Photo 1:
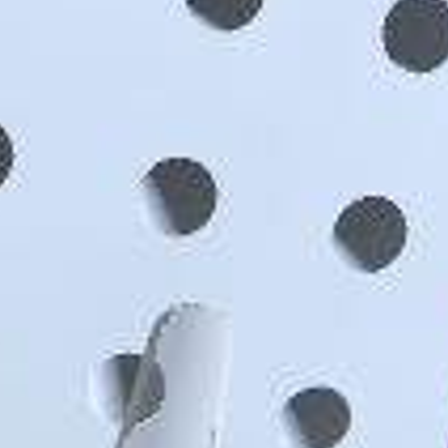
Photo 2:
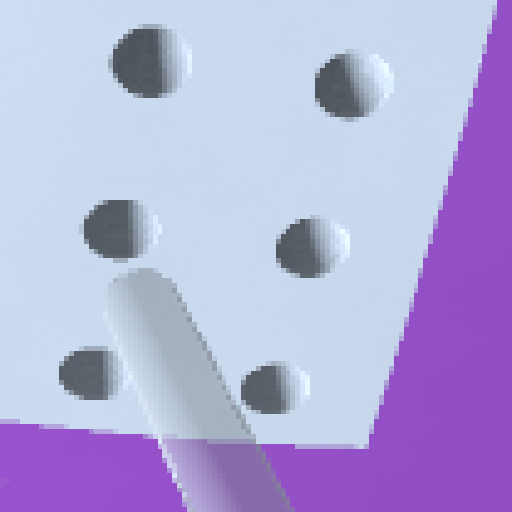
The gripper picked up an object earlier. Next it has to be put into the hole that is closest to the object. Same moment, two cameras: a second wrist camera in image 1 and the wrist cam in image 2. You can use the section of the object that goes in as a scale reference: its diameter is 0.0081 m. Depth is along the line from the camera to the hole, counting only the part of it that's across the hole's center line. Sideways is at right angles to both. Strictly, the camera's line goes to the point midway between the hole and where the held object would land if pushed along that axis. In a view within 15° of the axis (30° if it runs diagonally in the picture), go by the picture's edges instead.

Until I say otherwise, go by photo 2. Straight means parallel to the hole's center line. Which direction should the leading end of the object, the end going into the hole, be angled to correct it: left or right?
right
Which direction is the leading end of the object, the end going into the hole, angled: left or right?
left
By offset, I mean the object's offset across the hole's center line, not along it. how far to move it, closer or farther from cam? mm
farther, 8 mm
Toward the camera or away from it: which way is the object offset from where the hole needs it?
Toward
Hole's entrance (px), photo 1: (177, 197)
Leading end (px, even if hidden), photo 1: (191, 339)
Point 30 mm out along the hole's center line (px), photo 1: (220, 280)
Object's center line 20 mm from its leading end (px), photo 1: (173, 426)
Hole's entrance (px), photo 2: (120, 230)
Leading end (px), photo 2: (138, 297)
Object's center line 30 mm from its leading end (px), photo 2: (227, 484)
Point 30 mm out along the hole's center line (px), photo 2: (131, 386)
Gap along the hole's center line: 24 mm
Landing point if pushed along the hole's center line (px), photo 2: (128, 177)
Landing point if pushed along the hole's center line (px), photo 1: (162, 263)
